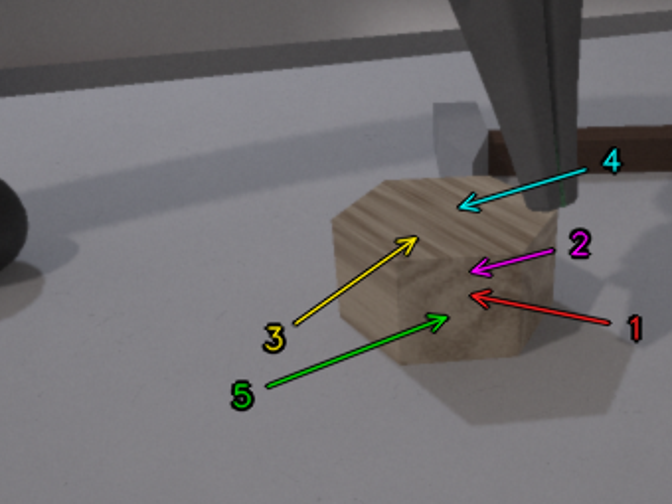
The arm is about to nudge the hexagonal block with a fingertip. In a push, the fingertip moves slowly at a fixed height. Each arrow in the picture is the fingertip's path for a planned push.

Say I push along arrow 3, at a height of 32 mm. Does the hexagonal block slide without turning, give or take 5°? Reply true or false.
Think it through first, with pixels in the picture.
The push goes from (295, 323) to (414, 238).
In the picture, it goes mostly right.
The center of mass is at (447, 263). Projected to the push's height, it's at (447, 239).
The push's line passes above the center of mass.
Pushing right, above the center of mass, turns it clockwise.
Answer: false
